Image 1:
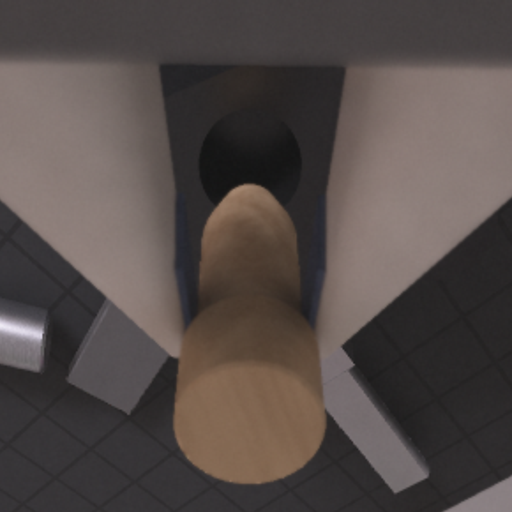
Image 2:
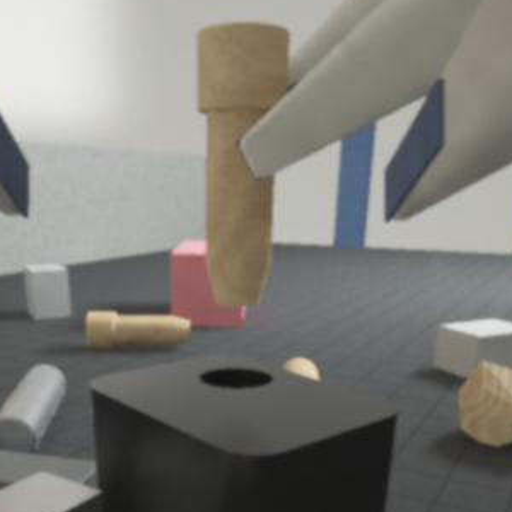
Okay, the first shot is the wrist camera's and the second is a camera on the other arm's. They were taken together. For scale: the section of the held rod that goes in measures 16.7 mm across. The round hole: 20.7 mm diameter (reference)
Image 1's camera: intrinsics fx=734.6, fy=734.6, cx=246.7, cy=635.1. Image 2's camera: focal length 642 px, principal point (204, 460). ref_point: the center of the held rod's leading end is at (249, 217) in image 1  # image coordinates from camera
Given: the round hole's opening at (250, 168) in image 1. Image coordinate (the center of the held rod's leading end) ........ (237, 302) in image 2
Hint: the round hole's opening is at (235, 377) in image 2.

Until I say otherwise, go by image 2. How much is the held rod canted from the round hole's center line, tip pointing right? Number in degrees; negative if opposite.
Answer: 0

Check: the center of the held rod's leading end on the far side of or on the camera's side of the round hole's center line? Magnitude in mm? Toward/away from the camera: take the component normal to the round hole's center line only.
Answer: 0 mm

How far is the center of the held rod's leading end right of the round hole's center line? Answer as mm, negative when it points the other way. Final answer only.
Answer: 0

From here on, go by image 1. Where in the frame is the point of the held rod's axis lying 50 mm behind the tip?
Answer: (249, 384)

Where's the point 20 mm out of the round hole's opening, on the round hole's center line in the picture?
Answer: (249, 216)

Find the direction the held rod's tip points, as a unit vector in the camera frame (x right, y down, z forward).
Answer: [0.00, -0.82, 0.58]

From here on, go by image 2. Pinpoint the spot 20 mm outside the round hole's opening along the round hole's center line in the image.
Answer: (237, 304)

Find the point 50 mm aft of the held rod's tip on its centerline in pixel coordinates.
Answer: (242, 83)

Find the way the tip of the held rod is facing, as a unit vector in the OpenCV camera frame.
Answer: [0.00, 0.91, 0.40]

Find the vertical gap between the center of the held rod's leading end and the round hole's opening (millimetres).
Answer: 20 mm

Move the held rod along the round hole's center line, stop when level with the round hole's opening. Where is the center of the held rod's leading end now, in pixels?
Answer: (235, 377)

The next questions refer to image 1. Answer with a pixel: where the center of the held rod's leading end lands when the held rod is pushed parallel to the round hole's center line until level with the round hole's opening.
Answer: (250, 168)

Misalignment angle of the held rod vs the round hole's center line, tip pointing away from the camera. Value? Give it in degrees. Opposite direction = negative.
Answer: 0
